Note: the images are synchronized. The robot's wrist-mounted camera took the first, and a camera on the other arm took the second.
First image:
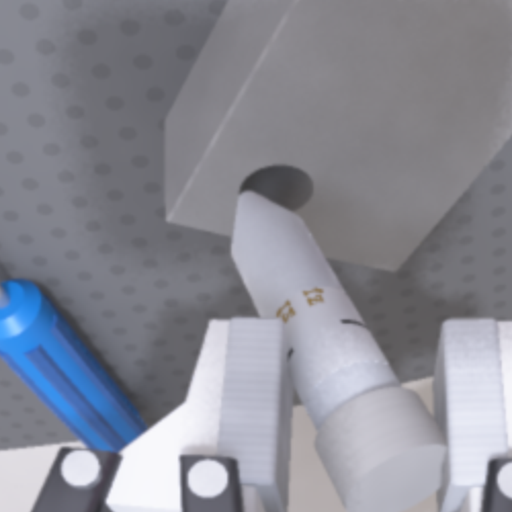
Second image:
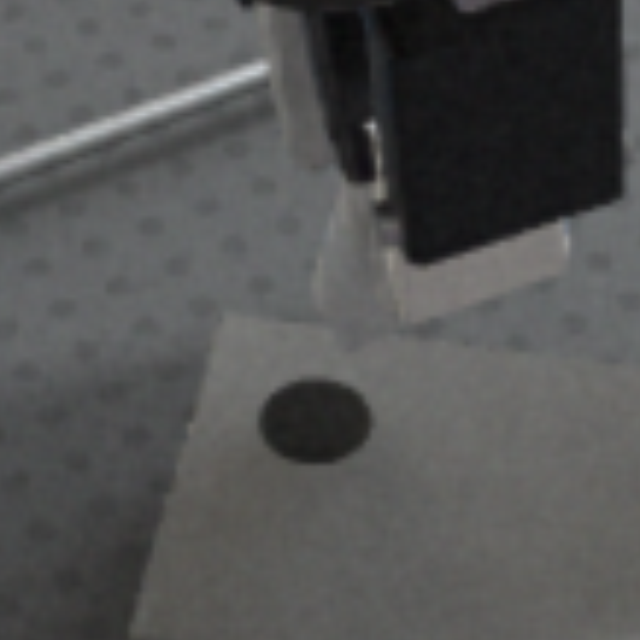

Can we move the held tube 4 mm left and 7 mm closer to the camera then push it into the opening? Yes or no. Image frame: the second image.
No. Tilt the held tube's rear end 11.0 deg left and 11.5 deg farther from the camera, pivoting on its tip. Then make that move, and push it straight in.
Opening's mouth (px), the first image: [276, 191]
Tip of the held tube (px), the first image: [247, 198]
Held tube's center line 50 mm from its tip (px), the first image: [374, 434]
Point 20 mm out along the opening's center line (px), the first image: [290, 282]
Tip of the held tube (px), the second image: [348, 340]
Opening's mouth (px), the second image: [315, 420]
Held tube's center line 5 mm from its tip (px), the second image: [356, 317]
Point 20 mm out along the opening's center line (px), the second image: [310, 303]
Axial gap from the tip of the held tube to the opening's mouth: 6 mm
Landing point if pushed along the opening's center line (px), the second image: [349, 376]
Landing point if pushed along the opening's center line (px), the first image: [244, 170]
